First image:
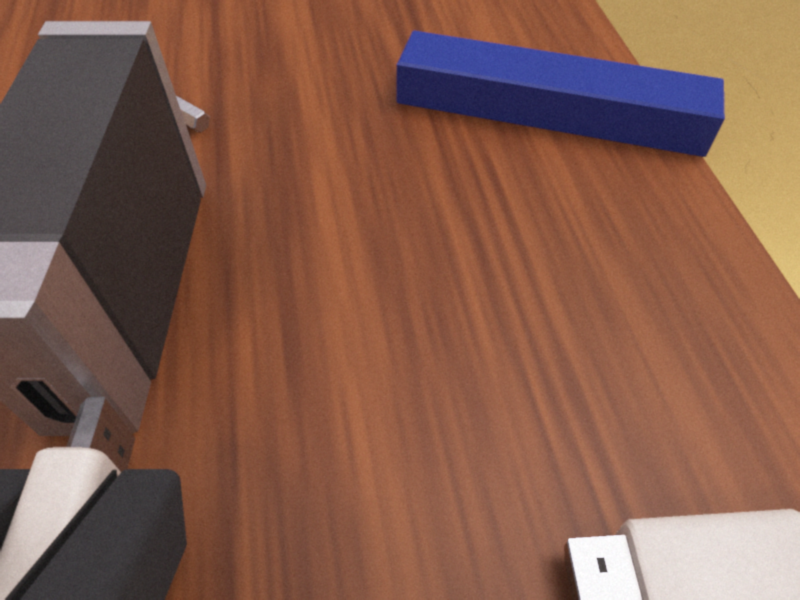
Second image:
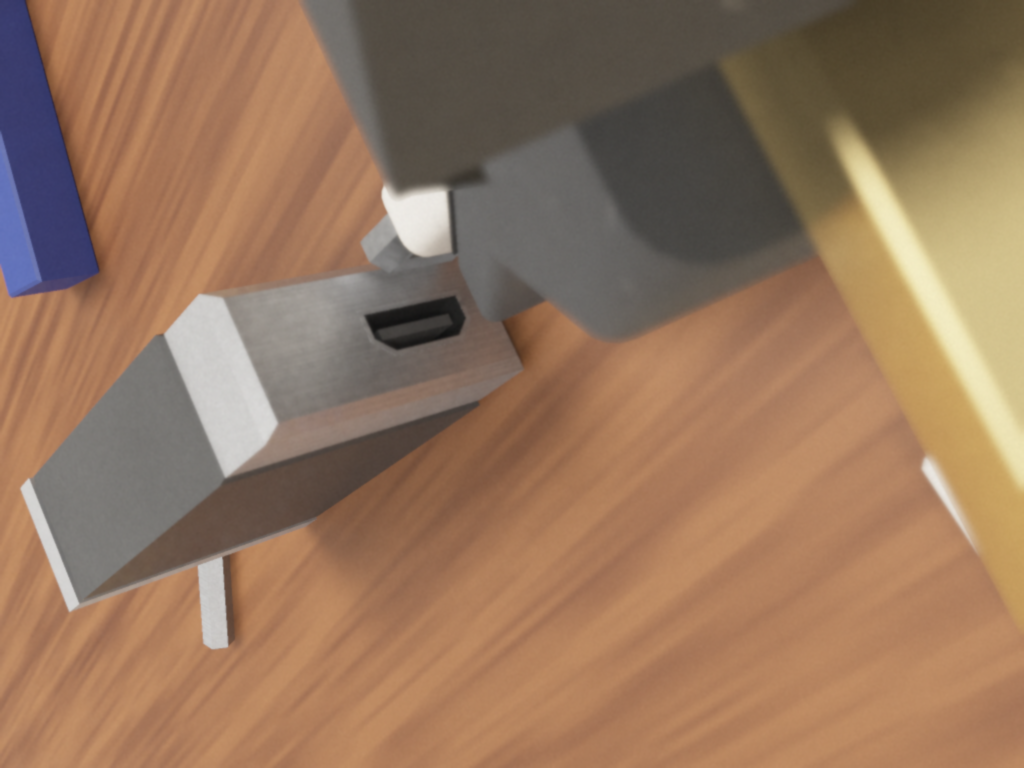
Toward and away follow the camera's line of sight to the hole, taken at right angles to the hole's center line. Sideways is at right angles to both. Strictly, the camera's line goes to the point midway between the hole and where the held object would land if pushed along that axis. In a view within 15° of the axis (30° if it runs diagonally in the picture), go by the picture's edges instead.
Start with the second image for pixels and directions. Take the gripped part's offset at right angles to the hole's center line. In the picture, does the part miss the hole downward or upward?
It misses upward in the picture.
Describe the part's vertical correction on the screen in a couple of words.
Move it down
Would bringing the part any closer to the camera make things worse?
No
